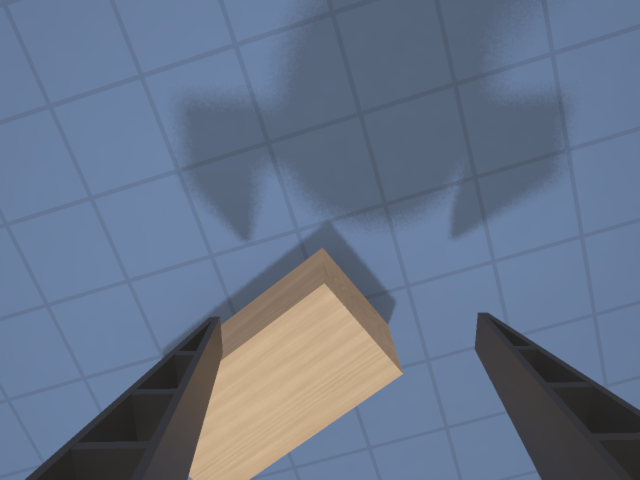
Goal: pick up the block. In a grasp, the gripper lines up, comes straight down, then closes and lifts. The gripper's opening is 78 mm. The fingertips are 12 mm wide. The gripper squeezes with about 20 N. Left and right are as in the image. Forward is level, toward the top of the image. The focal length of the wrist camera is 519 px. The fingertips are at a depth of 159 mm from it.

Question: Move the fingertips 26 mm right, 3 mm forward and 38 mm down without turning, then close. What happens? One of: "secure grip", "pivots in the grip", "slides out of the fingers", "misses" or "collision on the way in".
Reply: collision on the way in

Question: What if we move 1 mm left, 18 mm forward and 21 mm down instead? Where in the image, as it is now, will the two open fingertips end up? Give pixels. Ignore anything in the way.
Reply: [224, 255] and [458, 252]

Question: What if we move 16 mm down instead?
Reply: [229, 311] and [462, 308]

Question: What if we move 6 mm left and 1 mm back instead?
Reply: [202, 338] and [456, 335]

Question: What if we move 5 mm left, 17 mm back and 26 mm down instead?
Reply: [223, 344] and [438, 341]
